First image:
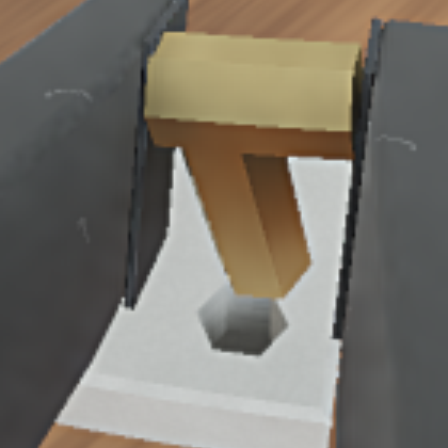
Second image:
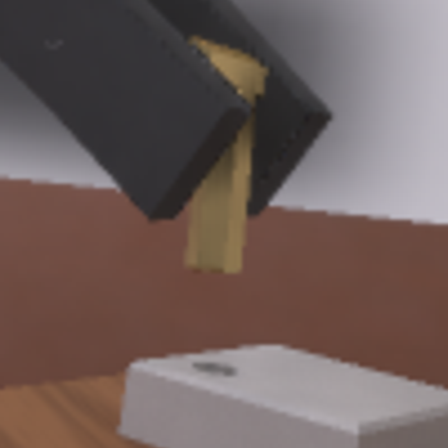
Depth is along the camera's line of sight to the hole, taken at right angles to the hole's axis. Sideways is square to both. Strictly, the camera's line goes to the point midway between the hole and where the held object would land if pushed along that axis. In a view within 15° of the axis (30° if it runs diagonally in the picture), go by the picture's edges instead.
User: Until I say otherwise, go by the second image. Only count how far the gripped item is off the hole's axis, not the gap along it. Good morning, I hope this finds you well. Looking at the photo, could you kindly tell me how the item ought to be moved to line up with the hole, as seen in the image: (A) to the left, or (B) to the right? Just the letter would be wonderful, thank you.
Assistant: B

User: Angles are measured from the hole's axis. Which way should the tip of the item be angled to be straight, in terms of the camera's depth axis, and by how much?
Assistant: Away from the camera, 10°

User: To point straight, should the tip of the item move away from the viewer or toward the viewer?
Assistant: away

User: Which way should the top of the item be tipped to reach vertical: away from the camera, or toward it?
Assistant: toward

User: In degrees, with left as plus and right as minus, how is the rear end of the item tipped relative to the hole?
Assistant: +2°
